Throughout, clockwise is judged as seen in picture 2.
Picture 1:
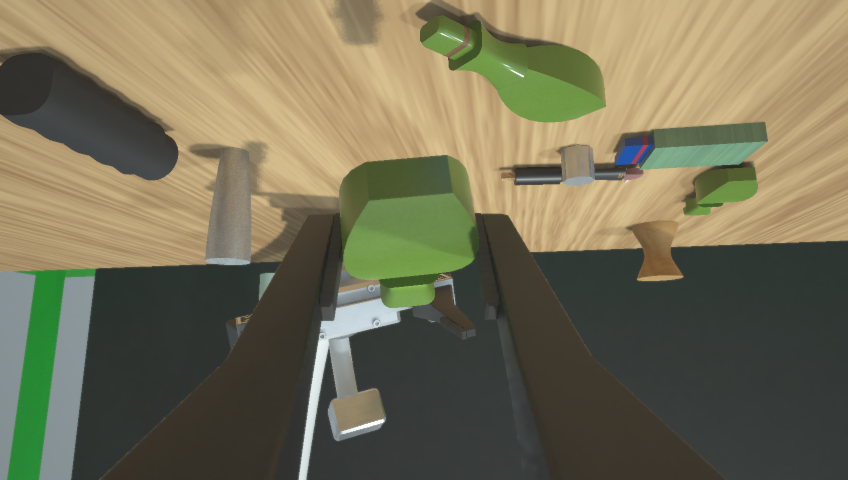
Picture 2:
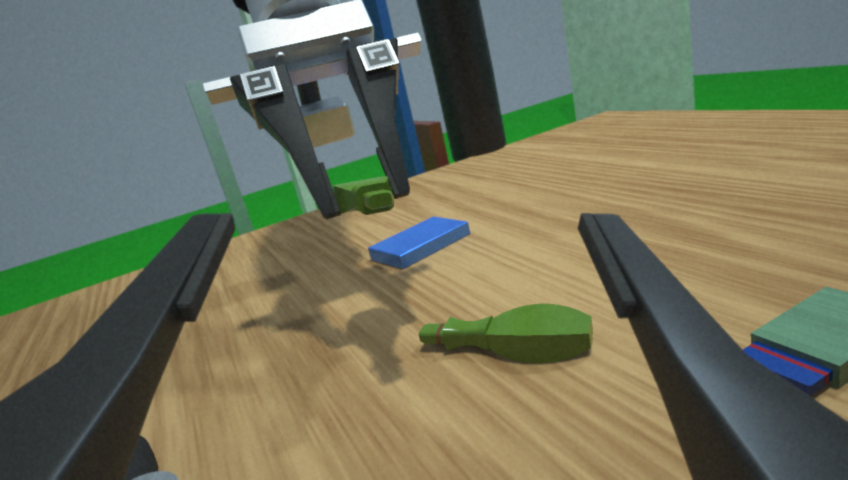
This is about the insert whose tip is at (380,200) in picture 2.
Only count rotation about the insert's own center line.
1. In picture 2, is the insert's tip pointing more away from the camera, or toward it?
Toward

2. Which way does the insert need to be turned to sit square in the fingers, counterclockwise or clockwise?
Counterclockwise

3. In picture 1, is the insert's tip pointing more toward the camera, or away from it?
Away
